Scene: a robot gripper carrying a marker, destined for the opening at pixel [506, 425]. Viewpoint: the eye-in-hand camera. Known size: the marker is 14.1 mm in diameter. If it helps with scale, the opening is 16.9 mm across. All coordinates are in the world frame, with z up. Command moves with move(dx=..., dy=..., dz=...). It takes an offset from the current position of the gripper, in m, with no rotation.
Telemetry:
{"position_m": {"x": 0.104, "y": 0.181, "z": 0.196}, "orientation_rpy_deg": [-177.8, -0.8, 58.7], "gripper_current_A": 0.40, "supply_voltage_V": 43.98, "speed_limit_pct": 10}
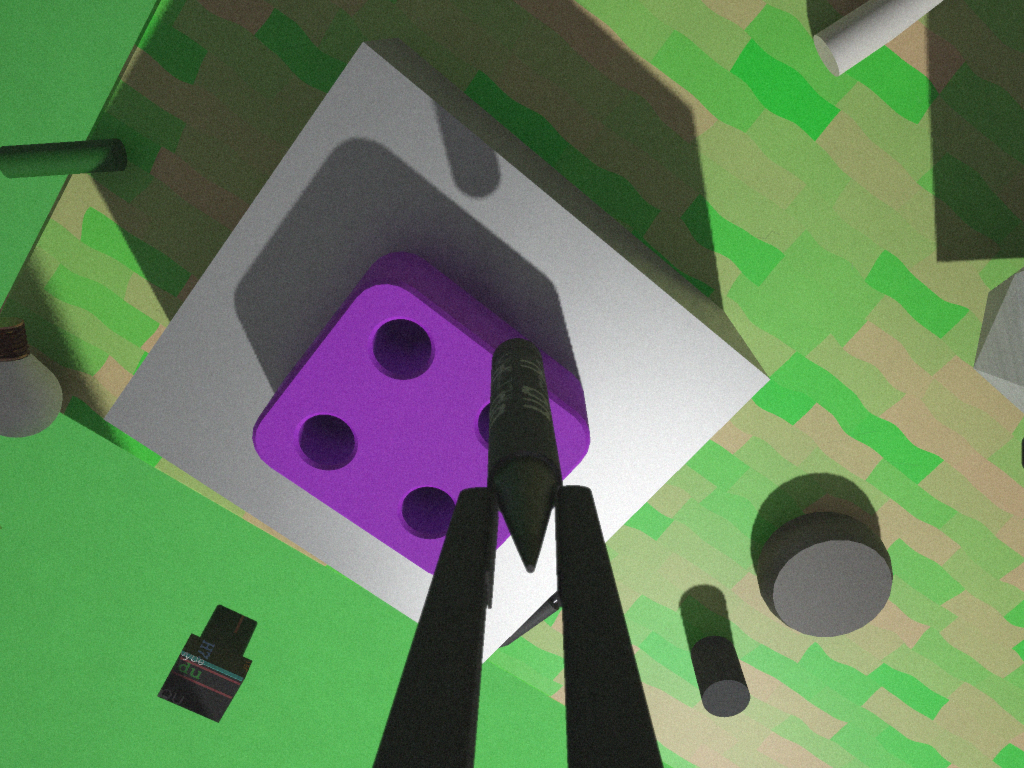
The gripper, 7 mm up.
move(dx=0.000, dy=0.000, dz=0.007)

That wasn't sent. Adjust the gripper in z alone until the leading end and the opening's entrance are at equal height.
move(dx=0.000, dy=0.000, dz=-0.007)

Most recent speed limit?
10%
